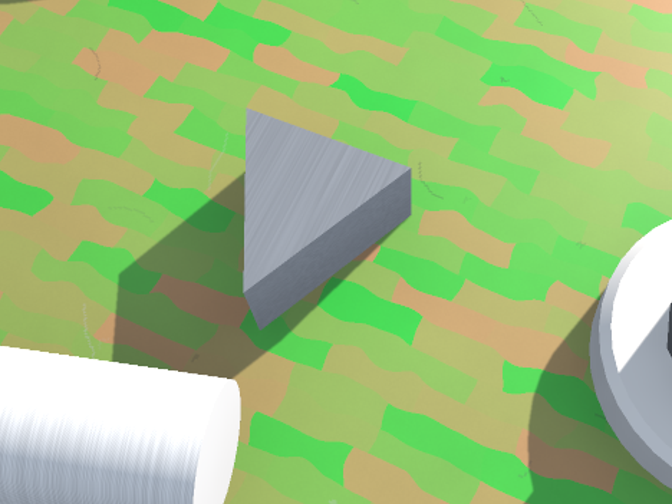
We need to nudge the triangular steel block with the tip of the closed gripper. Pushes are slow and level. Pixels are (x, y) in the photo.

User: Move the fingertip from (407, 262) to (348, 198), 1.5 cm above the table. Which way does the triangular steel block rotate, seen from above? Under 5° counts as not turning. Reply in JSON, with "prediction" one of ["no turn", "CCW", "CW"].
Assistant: {"prediction": "CCW"}
